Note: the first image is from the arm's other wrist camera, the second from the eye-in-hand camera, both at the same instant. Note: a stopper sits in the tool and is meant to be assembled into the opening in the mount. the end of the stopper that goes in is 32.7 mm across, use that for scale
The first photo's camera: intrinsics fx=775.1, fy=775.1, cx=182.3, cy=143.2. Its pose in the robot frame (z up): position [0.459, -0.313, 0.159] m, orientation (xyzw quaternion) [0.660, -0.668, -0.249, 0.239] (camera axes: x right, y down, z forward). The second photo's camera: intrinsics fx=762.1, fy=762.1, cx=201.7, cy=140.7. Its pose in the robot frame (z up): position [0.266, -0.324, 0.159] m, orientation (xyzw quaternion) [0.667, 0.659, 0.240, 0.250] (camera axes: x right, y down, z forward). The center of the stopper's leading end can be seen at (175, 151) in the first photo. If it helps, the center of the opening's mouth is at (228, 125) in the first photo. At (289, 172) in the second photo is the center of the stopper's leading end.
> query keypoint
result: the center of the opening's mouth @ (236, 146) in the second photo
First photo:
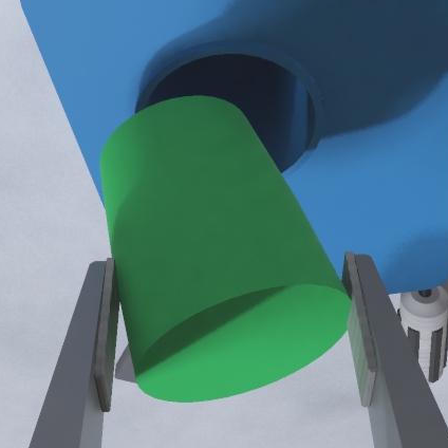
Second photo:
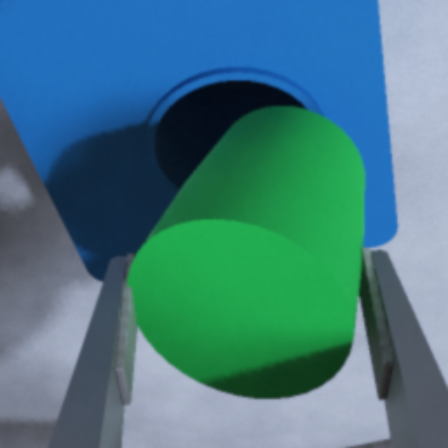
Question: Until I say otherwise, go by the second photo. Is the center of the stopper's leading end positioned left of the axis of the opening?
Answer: No
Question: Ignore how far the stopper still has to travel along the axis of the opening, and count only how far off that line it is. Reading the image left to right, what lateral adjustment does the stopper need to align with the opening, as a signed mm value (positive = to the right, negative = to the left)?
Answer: -9.9 mm
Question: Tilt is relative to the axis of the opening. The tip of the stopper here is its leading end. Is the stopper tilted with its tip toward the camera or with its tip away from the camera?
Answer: It's tilted 11° with its tip away from the camera.
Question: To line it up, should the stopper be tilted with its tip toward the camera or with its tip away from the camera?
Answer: Tilt it 11° with its tip toward the camera.
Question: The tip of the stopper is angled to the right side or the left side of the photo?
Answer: It is angled to the right side.
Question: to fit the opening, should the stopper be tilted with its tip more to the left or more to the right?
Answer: left
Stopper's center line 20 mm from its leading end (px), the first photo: (207, 240)
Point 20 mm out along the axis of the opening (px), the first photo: (233, 199)
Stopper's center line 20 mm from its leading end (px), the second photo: (266, 234)
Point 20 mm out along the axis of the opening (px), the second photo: (239, 220)
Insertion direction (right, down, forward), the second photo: [0.01, -0.65, 0.76]
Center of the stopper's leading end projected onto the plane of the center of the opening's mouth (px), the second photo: (286, 146)
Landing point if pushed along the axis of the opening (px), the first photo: (176, 125)
